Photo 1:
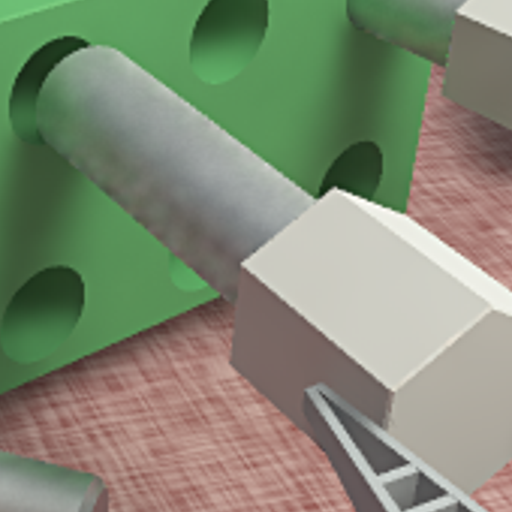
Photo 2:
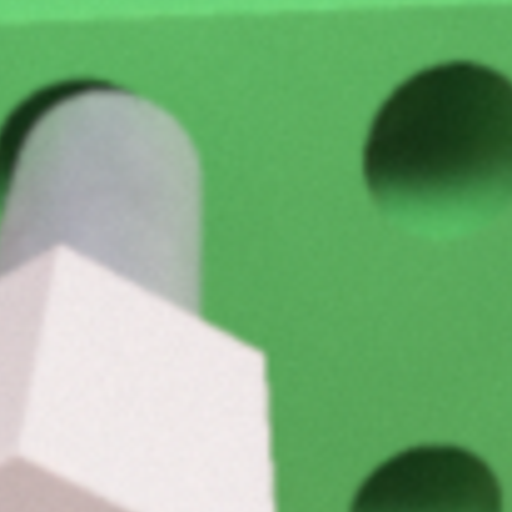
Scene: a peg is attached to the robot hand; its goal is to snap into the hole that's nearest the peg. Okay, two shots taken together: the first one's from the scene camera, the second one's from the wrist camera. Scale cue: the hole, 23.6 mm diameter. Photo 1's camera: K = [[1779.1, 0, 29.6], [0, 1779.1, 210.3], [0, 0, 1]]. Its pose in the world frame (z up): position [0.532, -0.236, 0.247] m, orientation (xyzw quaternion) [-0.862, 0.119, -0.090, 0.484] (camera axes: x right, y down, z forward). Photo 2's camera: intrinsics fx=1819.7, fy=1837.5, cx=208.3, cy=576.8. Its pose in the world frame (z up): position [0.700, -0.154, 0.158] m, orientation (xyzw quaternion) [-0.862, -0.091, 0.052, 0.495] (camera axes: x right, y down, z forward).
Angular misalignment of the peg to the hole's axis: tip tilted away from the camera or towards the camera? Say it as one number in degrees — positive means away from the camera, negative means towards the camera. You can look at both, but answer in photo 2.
3.2
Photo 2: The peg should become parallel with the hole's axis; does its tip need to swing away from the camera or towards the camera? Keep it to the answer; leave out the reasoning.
towards
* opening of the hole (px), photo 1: [55, 91]
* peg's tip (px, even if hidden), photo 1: [80, 95]
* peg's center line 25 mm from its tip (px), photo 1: [148, 150]
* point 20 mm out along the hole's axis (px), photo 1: [121, 130]
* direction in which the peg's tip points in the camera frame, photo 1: [-0.49, -0.46, 0.74]
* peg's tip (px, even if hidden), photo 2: [110, 180]
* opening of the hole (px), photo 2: [81, 171]
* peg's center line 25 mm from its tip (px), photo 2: [100, 249]
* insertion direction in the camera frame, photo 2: [-0.17, -0.50, 0.85]
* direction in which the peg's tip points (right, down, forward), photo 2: [0.00, -0.50, 0.87]
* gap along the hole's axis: 4.2 mm
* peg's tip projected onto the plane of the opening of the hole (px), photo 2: [106, 169]
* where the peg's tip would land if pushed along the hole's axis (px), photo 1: [67, 87]
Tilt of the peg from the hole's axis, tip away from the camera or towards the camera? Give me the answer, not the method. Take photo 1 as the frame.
away
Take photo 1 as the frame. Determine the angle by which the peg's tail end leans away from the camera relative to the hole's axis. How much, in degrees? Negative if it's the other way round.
-7.8
